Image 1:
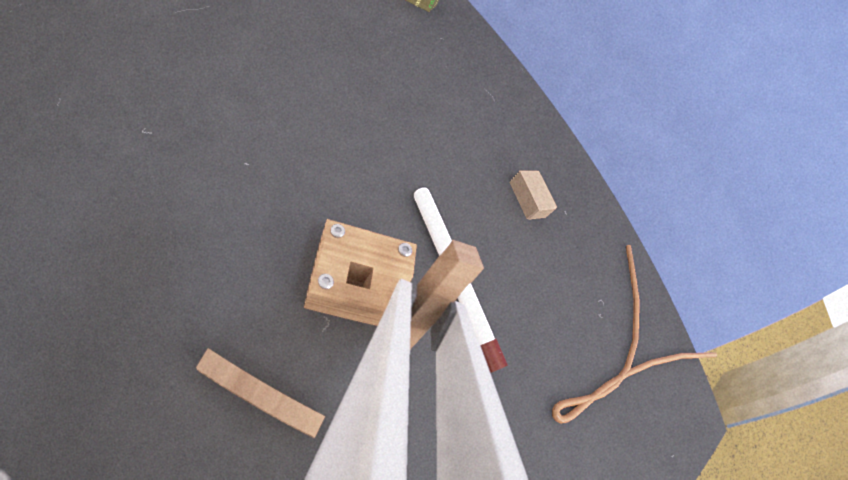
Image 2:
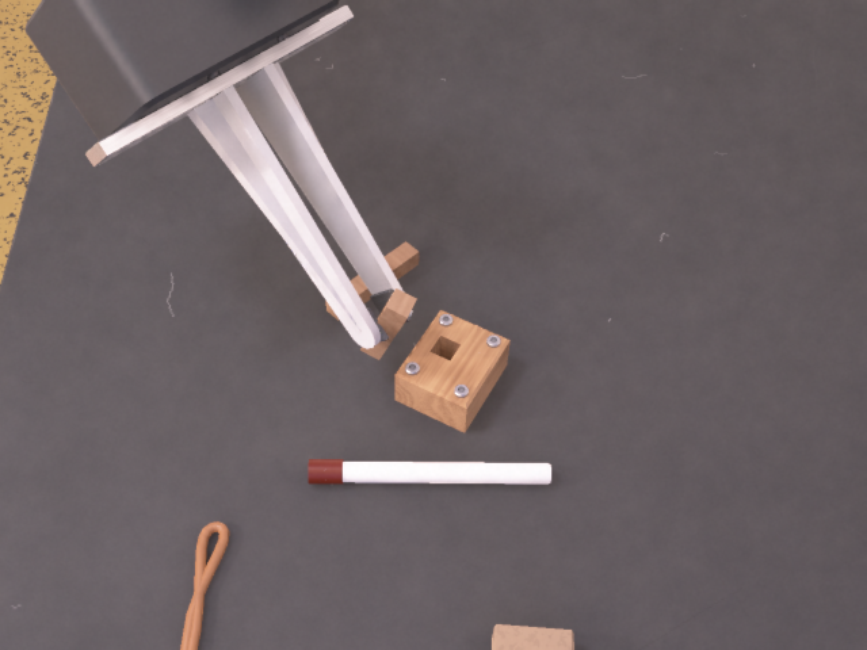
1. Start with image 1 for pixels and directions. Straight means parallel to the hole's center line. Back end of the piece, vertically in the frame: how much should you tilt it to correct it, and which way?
19°, down
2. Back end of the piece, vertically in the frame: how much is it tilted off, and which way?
19°, up
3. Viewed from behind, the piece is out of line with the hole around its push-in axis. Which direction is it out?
Counterclockwise
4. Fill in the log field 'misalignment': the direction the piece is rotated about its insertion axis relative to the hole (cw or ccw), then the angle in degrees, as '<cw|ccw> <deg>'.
ccw 7
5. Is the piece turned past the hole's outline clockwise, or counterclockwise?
counterclockwise
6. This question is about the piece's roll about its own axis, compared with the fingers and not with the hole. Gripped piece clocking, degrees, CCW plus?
+21°
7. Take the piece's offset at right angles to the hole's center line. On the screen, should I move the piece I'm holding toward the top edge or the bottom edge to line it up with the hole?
top
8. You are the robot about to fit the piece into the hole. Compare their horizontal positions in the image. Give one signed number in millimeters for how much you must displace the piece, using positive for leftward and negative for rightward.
+13.3 mm
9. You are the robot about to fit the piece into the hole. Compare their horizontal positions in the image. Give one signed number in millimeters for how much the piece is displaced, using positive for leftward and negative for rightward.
-13.3 mm
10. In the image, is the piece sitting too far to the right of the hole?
Yes
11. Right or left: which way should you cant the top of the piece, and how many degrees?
Left, 10 degrees
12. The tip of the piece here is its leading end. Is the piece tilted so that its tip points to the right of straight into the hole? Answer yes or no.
no
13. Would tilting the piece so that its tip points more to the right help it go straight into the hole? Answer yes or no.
yes
